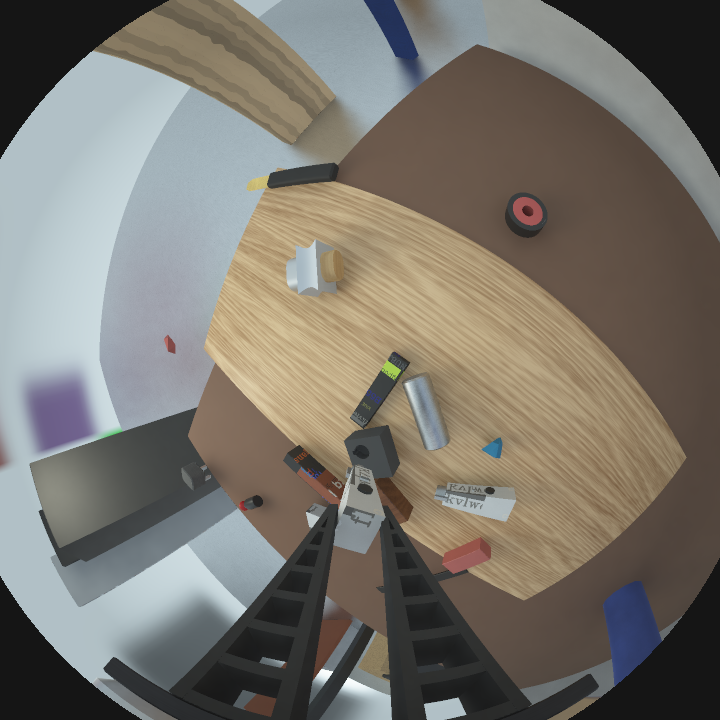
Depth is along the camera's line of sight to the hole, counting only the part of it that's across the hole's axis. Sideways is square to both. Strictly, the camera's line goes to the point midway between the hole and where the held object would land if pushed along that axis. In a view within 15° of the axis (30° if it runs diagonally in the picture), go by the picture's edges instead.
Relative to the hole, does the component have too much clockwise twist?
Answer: Yes.

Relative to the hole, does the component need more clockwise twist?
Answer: No.

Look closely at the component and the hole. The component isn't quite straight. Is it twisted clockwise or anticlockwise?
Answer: clockwise

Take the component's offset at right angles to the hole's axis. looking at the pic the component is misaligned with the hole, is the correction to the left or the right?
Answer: to the left

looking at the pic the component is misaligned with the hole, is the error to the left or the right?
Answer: to the right

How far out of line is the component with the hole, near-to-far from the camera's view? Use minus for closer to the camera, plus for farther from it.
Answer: -10.3 mm

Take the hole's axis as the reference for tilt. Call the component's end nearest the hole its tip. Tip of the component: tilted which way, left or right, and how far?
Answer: 13° to the left

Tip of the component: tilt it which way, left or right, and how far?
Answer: 13° to the right

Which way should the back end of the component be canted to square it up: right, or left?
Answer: It should be canted left.

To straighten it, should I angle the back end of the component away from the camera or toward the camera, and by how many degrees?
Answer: Away from the camera, 21 degrees
